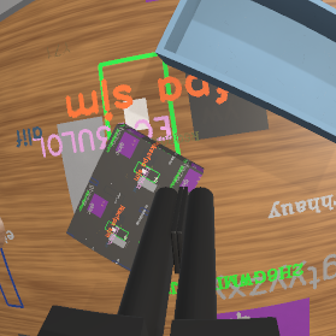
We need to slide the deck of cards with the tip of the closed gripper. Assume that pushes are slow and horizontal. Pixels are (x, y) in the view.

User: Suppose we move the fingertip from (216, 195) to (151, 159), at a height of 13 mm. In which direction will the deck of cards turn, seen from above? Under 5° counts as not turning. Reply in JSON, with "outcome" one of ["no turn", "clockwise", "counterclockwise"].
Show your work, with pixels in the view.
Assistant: In the view, it goes mostly left.
The center of mass is at (131, 202).
The push's line passes above the center of mass.
Pushing left, above the center of mass, turns it counterclockwise.
Answer: {"outcome": "counterclockwise"}
